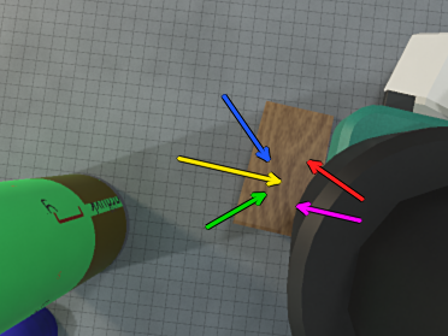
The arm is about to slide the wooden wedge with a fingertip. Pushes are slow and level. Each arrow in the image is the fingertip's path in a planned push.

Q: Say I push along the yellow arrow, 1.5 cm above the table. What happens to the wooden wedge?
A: It slides along with almost no turn.
